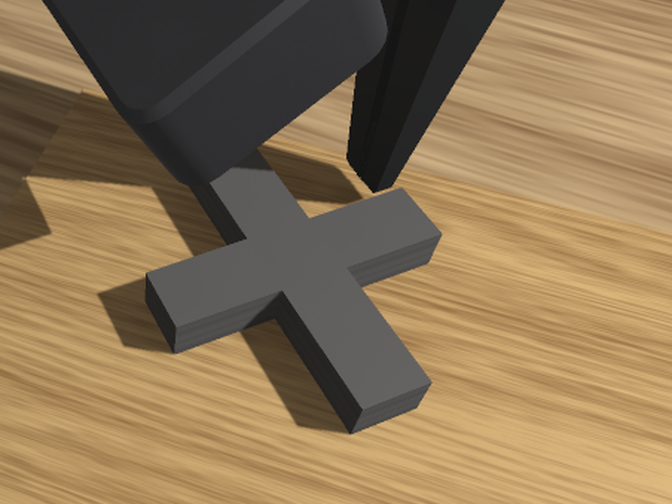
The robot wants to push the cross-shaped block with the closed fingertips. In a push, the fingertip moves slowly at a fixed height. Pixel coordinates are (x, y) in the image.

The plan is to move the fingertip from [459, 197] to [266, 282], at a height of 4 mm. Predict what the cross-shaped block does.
It slides along with almost no turn.
